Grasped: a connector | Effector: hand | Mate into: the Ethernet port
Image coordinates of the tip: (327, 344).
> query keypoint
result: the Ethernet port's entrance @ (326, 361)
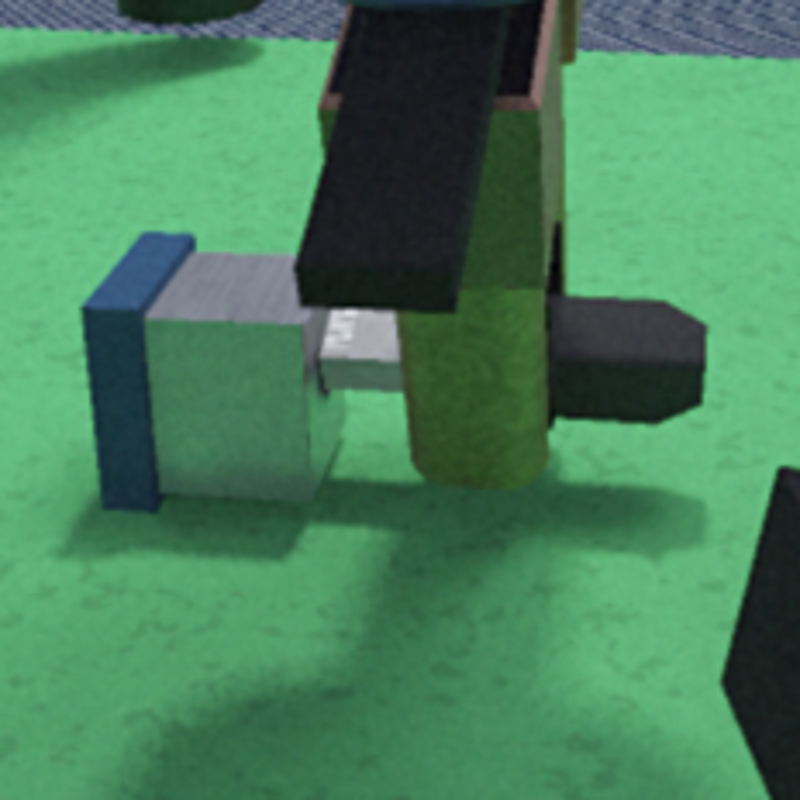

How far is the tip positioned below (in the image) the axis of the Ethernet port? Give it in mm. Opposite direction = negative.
-2.6
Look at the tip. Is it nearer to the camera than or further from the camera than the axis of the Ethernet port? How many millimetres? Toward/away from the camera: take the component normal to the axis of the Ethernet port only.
Hard to tell from this view: probably between 11.0 mm nearer and 0.0 mm. A closer look or another angle would help.
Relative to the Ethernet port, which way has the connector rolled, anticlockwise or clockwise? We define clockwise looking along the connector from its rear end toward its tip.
anticlockwise
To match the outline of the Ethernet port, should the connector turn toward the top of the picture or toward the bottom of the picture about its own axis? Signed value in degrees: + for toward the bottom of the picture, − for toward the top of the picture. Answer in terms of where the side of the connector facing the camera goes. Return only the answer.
-20
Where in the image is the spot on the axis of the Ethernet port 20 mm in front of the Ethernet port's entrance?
(464, 368)
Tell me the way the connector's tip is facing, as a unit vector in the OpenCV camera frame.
[-0.97, -0.06, 0.25]
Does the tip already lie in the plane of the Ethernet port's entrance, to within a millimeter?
yes
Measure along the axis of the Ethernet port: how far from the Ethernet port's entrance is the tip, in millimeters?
0.3 mm
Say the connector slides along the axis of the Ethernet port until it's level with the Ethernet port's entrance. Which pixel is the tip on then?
(326, 344)
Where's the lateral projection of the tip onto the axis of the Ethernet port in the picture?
(328, 361)
